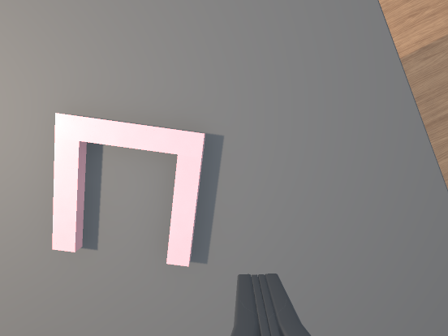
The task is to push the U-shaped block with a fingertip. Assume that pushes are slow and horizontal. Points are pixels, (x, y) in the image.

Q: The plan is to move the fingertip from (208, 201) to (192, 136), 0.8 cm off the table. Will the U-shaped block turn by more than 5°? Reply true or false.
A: true
